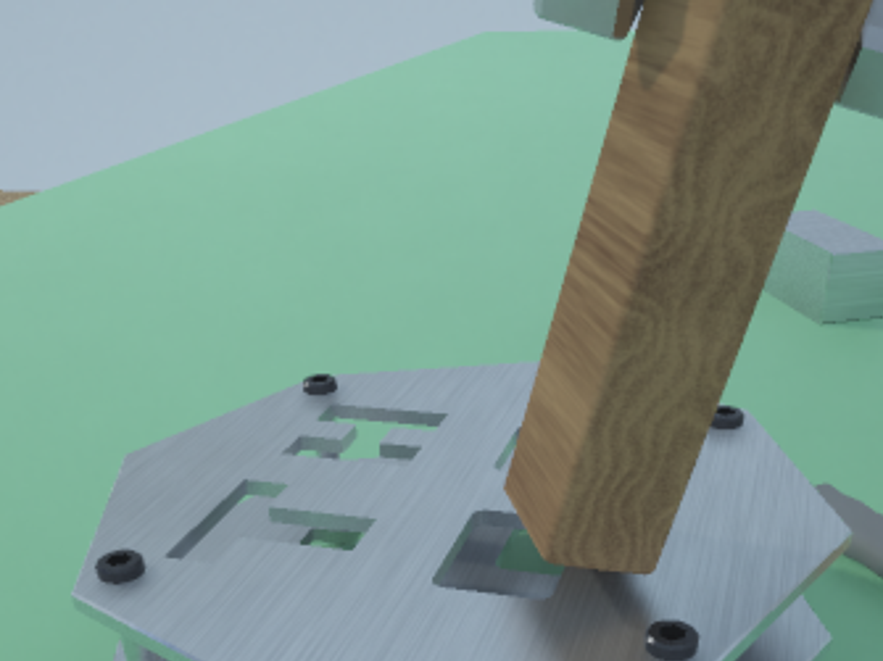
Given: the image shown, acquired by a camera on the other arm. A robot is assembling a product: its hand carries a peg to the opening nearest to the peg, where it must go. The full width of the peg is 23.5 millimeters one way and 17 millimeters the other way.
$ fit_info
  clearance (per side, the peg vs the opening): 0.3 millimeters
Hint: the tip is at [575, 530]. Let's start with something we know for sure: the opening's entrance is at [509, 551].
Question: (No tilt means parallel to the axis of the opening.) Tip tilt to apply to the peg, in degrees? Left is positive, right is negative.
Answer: -16°
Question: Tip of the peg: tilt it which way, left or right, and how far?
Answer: 16° to the right
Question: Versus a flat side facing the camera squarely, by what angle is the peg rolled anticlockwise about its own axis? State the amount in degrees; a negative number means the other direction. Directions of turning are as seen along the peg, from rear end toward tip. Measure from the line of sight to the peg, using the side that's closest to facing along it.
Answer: 26
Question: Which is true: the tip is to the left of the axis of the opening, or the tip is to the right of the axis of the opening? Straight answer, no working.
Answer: Right
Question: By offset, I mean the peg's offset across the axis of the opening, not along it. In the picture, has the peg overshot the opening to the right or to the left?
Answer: It has overshot to the right.
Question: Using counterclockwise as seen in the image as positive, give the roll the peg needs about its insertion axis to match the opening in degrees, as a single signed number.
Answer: -29
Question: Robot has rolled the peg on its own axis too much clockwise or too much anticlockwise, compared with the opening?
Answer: anticlockwise
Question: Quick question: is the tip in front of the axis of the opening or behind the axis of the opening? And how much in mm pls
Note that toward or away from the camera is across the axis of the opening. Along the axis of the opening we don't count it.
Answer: 2 mm in front
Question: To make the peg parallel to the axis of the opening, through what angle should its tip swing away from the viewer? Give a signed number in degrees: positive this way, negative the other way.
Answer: 4
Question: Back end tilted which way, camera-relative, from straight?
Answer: Away from the camera.
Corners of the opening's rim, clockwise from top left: [475, 508], [584, 520], [550, 601], [427, 585]
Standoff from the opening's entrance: 5 mm
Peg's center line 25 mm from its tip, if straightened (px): [579, 361]
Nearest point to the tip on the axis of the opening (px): [509, 522]
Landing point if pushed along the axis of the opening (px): [574, 559]
